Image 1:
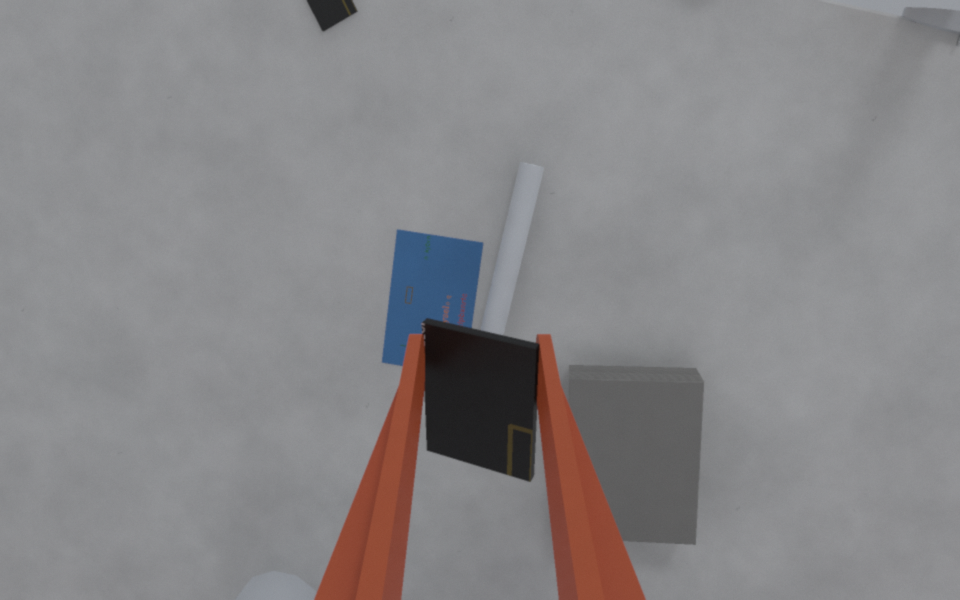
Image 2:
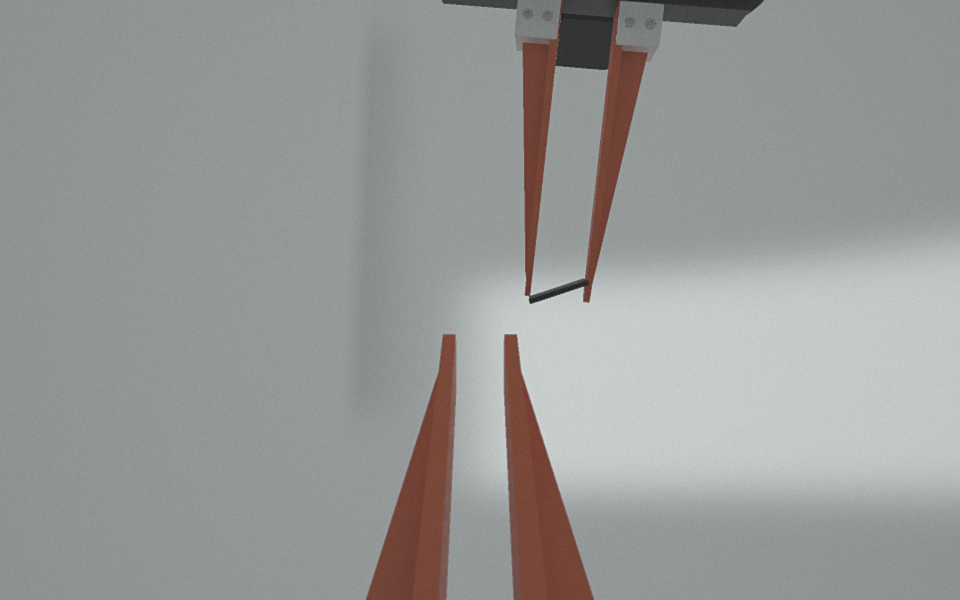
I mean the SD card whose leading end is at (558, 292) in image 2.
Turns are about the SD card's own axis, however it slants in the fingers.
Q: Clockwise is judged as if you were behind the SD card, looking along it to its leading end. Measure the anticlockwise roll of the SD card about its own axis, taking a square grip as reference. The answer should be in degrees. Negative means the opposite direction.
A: -24.6
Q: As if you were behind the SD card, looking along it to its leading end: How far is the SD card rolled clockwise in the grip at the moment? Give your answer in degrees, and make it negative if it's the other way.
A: 24.6
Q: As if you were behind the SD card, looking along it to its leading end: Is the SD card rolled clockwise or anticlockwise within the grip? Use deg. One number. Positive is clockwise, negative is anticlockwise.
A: 24.6
